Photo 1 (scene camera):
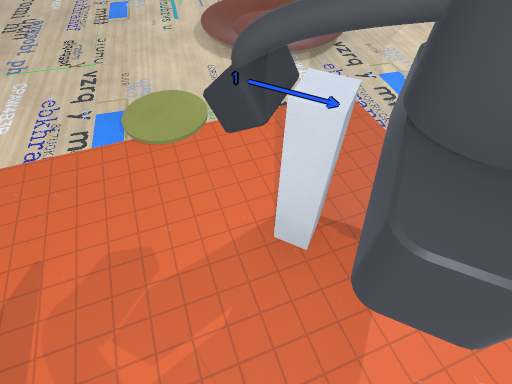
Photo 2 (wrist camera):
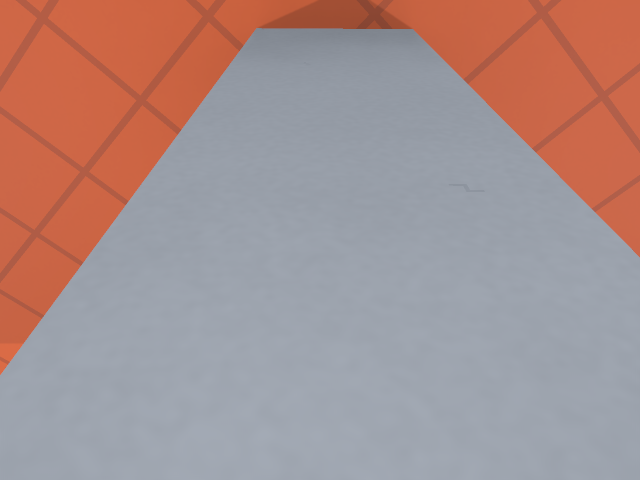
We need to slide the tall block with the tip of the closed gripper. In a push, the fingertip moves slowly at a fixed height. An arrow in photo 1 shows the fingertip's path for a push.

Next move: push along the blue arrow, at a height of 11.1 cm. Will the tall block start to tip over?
Yes
